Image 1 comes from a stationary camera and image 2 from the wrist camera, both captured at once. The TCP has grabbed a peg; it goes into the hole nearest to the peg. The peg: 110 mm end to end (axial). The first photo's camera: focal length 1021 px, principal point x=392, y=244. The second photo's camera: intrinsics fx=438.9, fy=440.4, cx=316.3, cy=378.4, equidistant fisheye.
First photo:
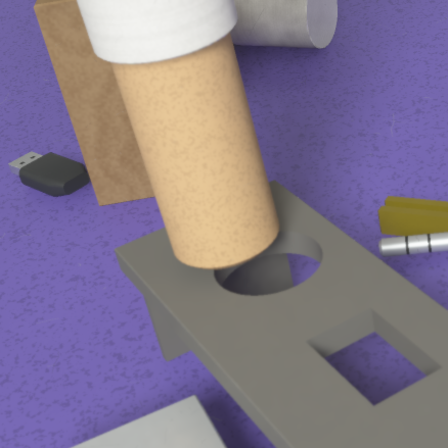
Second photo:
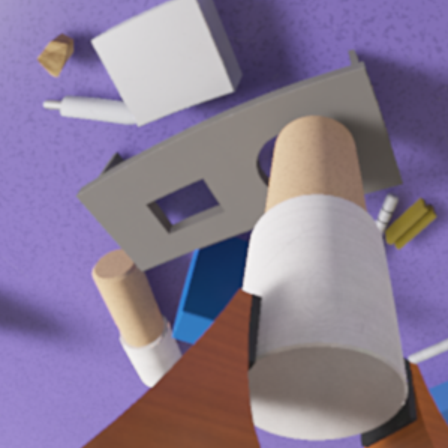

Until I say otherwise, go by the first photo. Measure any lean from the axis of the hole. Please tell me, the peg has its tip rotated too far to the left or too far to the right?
Too far to the right.
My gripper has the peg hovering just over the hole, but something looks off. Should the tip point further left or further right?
Further left.
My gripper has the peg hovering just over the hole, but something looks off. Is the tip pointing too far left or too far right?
Too far right.
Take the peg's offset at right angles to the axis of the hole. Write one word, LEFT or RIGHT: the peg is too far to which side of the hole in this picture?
LEFT
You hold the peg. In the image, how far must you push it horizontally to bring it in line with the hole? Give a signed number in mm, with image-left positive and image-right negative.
-9.4 mm
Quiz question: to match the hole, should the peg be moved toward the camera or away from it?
Toward it
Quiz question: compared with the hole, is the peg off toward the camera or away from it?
Away from it
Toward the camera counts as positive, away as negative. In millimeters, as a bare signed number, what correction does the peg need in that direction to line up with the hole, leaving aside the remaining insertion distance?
8.4
